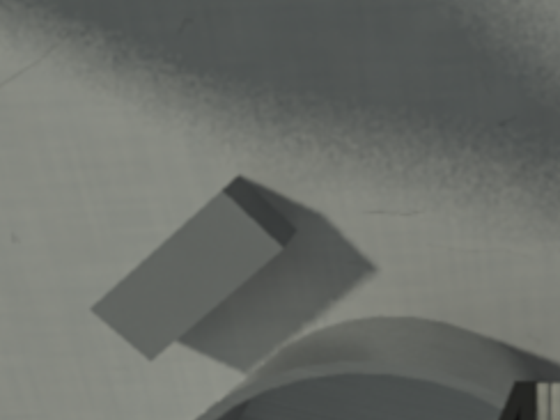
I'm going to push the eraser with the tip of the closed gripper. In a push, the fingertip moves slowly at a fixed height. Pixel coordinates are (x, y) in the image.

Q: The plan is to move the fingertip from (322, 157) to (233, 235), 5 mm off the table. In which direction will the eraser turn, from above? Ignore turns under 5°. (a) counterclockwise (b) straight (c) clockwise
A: b
